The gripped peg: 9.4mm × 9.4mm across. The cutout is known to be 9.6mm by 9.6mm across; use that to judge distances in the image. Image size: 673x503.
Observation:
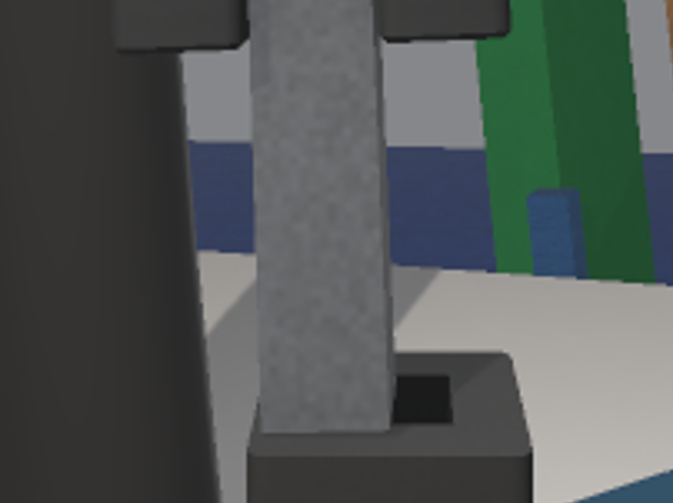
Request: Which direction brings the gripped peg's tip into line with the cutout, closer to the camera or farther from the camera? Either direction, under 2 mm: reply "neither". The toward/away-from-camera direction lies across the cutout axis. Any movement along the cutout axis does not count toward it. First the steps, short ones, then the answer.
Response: Tip at [331, 407], cutout at [389, 399]
Gap along the axis ≈ 0.5 mm
Pushed straight in, it lands at [331, 413]
Its miss has a component of 14.2 px closer to the camera
Scale that way ≈ 5.26 px/mm
Offset = 14.2 / 5.26 = 2.7 mm
Answer: Farther
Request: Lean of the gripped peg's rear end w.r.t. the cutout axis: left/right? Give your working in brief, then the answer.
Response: Tip at [331, 407]
20 mm back along its center line: [321, 137]
If it were straight, that would be at [332, 138]
The difference has a component of 11.0 px left
At about 12.88 px/mm, that's 11.0 / 12.88 = 0.9 mm
Its rear end leans asin(0.9 / 20) = 3° that way, so its tip points right
Answer: Left
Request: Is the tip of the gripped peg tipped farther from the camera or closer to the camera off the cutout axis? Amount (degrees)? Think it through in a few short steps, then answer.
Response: If it were straight, the gripped peg would be seen about 69° from end-on
It's seen about 70° from end-on
Its rear end leans 70 - 69 = 1° farther from the camera, so its tip points closer to the camera
Answer: Closer, 1 deg
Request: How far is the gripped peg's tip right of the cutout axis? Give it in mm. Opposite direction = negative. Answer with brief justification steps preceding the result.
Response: Tip at [331, 407], cutout at [389, 399]
Gap along the axis ≈ 0.5 mm
Pushed straight in, it lands at [331, 413]
Its miss has a component of 58.4 px left
Scale that way ≈ 12.96 px/mm
Offset = 58.4 / 12.96 = 4.5 mm
Answer: -4.5
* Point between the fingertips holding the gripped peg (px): [316, 35]
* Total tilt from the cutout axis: 3 deg
